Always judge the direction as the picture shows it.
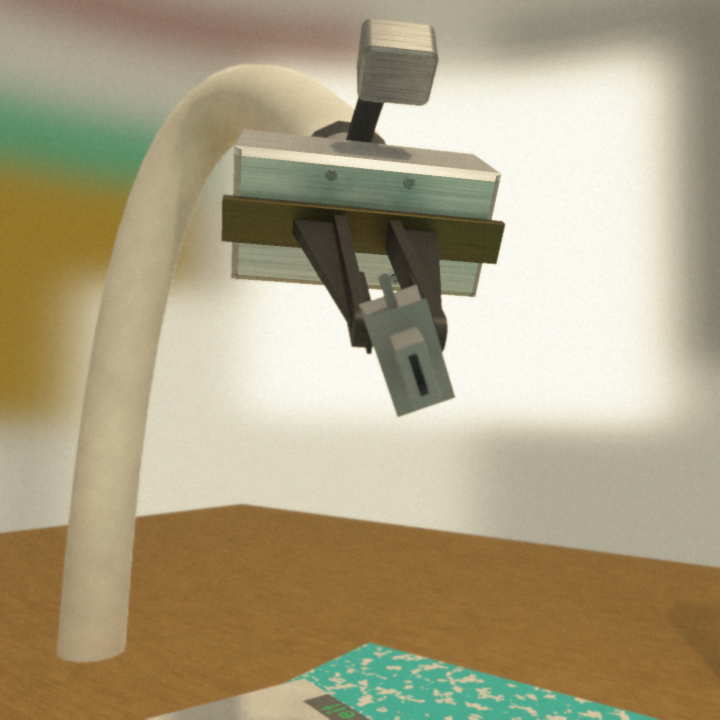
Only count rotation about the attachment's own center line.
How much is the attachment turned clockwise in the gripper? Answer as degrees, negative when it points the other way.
-24
